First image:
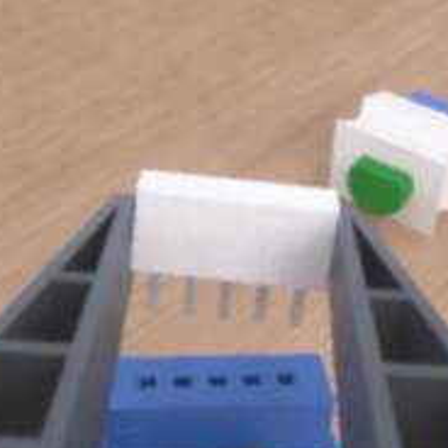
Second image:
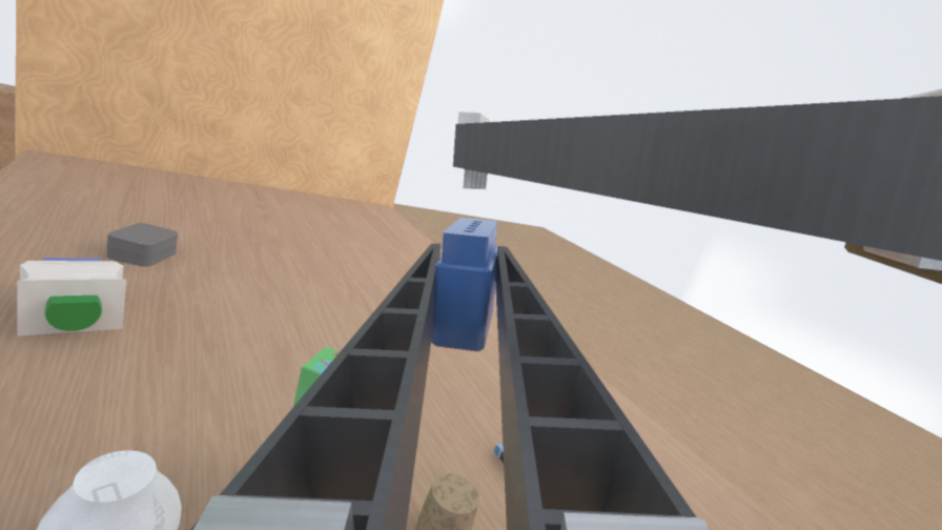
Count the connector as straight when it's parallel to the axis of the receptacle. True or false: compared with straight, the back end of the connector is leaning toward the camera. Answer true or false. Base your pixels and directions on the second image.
false
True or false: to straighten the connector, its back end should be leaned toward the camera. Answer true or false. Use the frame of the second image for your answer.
true
